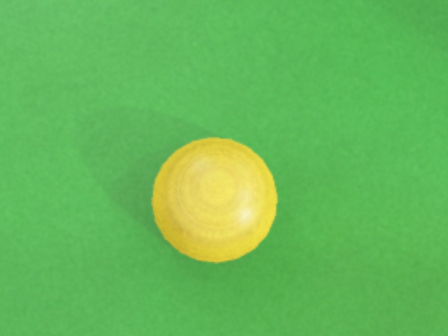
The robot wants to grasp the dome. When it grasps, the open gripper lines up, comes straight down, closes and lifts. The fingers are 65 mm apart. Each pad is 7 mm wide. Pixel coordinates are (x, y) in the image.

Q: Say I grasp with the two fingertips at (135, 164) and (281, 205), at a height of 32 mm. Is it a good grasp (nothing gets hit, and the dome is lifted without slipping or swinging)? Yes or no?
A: No
